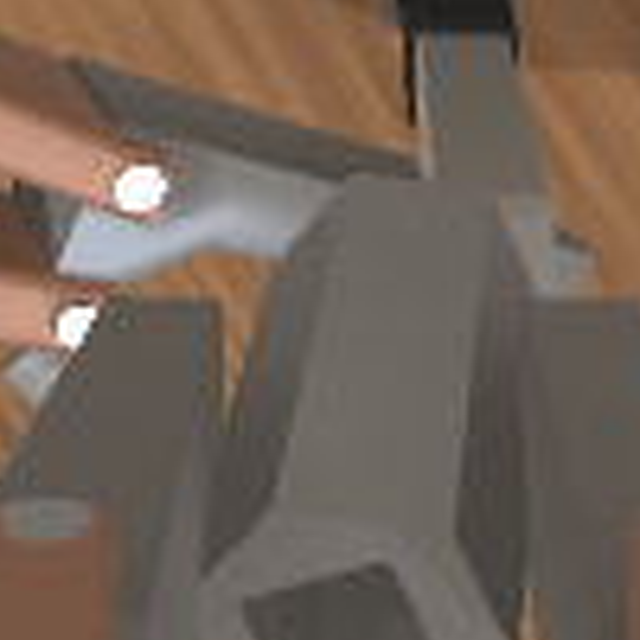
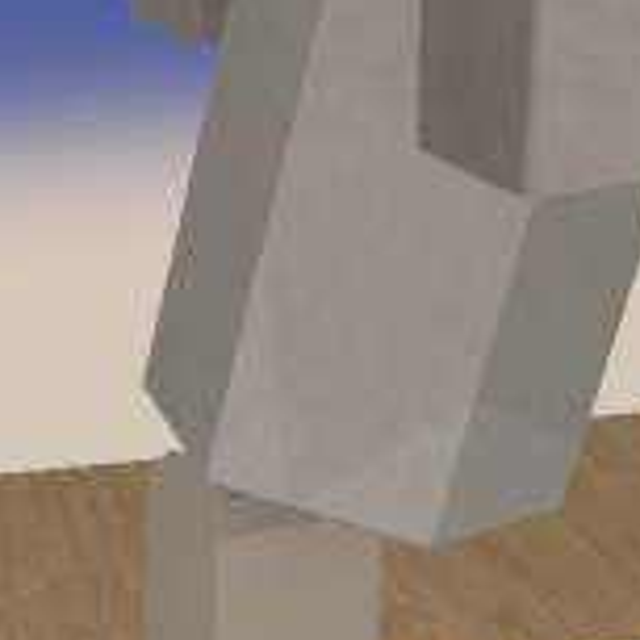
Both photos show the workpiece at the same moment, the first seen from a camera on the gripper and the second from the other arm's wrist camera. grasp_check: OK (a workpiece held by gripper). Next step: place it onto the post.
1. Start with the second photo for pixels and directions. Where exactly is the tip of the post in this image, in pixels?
(264, 465)
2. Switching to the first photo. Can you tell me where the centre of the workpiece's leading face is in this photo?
(407, 284)
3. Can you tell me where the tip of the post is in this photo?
(493, 259)
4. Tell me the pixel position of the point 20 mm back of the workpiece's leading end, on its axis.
(383, 420)
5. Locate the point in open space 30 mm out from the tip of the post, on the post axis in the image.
(515, 394)
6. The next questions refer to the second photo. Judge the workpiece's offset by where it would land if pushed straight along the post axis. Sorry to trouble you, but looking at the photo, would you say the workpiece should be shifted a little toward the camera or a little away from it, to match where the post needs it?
away
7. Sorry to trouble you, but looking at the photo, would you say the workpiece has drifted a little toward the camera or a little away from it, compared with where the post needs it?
toward
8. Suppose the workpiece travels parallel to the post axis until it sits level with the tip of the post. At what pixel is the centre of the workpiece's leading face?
(344, 510)
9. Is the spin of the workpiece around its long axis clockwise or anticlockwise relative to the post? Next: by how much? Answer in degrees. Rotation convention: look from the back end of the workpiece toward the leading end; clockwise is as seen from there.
23° anticlockwise
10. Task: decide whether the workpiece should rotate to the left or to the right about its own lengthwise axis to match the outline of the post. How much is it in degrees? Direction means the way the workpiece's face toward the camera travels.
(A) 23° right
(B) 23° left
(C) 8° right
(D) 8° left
B
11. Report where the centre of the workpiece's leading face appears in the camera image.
(347, 451)
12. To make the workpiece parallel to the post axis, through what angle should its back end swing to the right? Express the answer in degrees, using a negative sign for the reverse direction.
-12
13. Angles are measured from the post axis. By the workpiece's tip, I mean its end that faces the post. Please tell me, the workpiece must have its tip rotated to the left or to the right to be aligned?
To the right.
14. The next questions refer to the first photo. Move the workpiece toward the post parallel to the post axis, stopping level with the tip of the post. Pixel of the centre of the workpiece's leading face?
(406, 272)
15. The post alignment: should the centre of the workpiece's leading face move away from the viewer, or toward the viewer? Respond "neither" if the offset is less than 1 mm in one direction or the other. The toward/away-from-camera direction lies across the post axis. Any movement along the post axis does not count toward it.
neither
